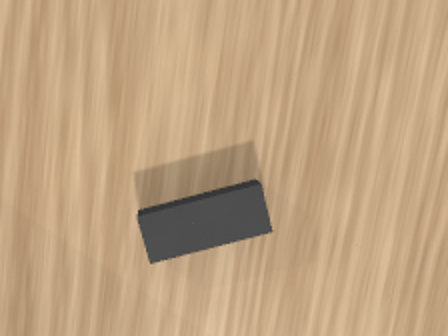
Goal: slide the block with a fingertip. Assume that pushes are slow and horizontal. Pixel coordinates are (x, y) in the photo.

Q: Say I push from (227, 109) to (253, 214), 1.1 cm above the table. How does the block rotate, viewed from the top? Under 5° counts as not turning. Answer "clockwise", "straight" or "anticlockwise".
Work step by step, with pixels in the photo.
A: In the photo, it goes mostly down.
The center of mass is at (203, 220).
The push's line passes right of the center of mass.
Pushing down, right of the center of mass, turns it clockwise.
Answer: clockwise
